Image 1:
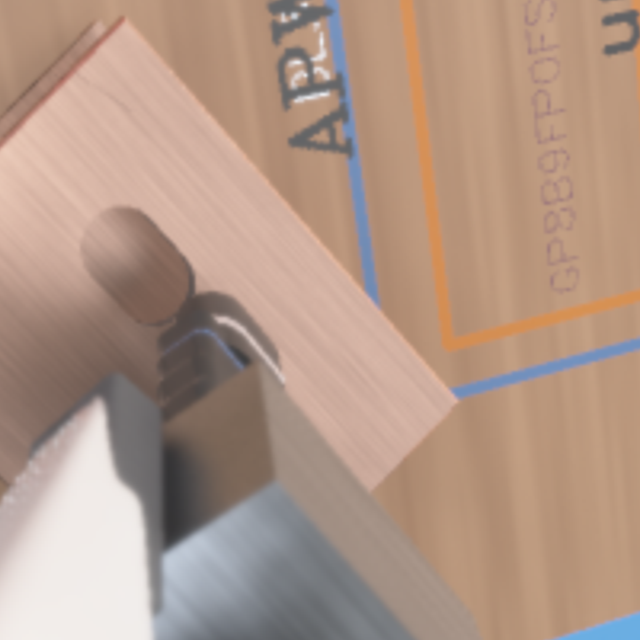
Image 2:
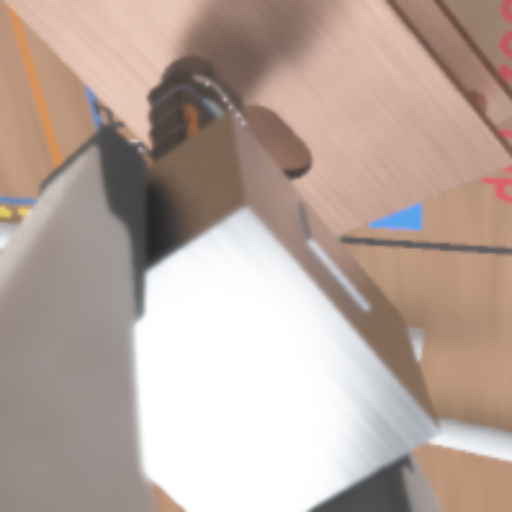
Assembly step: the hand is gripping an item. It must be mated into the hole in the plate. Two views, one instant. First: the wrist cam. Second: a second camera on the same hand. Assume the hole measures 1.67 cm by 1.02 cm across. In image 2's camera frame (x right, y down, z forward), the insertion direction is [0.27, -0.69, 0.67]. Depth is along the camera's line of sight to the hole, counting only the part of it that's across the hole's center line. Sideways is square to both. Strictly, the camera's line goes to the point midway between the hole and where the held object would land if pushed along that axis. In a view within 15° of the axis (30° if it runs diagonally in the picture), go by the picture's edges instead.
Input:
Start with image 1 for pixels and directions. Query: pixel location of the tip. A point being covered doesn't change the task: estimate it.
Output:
(227, 342)
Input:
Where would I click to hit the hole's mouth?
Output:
(138, 267)
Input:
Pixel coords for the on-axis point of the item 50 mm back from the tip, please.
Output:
(251, 566)
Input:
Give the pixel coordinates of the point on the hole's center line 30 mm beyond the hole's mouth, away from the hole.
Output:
(217, 302)
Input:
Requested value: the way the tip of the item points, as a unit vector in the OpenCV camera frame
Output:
[-0.01, -0.51, 0.86]
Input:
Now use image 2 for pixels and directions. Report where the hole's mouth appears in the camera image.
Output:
(269, 143)
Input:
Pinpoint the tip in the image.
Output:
(203, 96)
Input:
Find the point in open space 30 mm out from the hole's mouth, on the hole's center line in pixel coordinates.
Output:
(227, 279)
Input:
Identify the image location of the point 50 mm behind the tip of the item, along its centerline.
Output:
(224, 277)
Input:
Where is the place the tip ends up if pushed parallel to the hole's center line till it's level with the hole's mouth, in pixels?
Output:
(207, 86)
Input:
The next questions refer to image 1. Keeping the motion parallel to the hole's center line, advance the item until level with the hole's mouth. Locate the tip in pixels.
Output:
(219, 338)
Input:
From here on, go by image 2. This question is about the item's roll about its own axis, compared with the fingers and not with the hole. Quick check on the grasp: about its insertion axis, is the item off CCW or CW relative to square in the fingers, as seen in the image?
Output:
CW
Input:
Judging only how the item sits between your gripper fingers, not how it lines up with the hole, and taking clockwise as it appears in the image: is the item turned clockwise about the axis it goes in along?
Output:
Yes
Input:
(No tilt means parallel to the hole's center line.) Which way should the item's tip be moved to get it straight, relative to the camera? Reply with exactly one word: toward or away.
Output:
toward
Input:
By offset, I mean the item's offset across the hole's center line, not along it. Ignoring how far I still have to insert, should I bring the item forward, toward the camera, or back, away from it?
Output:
I should bring it back.
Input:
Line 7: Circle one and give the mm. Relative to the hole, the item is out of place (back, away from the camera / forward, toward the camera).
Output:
Forward, toward the camera, 7 mm
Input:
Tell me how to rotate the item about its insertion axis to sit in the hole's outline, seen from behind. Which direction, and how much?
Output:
Counterclockwise, 3 degrees
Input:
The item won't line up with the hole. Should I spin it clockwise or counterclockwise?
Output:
Spin it 3° counterclockwise.
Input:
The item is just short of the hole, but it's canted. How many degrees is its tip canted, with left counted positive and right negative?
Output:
+12°
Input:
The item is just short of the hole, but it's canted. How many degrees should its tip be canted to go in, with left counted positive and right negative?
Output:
-12°
